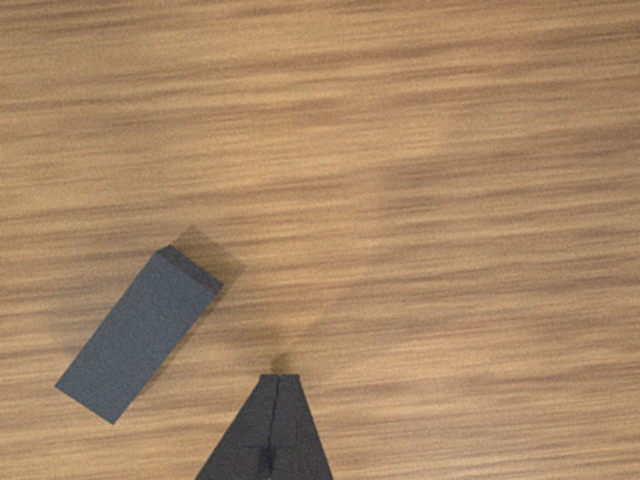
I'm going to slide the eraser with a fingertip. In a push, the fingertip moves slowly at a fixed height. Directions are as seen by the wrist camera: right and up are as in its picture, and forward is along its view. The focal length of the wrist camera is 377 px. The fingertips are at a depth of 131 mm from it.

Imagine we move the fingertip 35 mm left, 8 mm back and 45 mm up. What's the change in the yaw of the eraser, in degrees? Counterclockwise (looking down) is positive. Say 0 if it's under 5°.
40

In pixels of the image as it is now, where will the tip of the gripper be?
(169, 261)
